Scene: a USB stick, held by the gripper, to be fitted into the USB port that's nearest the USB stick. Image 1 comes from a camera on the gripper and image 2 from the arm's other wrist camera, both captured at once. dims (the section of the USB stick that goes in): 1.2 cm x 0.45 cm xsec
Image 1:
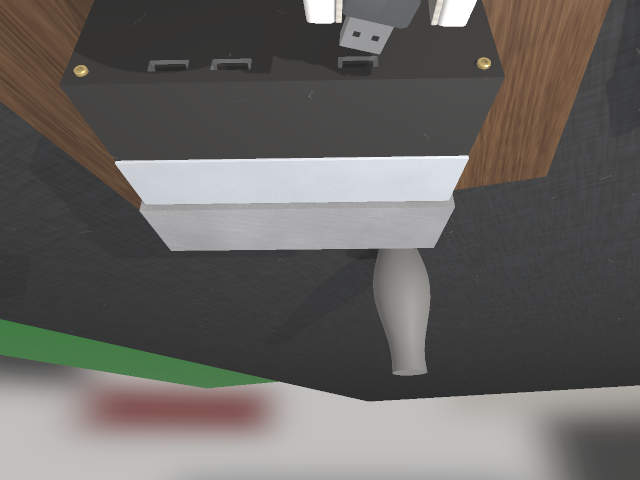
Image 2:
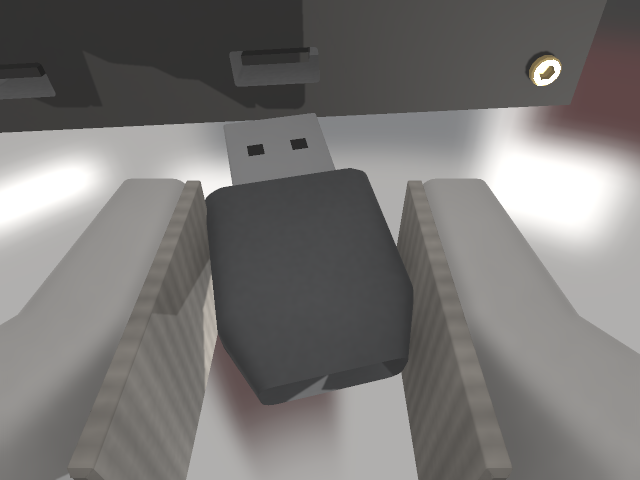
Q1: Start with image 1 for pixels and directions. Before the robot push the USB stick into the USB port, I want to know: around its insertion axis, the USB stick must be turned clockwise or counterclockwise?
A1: Counterclockwise

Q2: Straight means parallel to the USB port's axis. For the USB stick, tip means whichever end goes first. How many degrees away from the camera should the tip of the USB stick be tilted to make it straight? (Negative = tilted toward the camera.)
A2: -12°

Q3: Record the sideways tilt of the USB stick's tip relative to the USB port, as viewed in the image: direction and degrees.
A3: Left, 14°

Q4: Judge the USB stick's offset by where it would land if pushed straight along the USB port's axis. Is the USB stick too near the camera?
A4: Yes

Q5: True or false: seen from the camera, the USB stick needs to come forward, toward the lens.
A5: False

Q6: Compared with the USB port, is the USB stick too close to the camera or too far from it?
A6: Too close
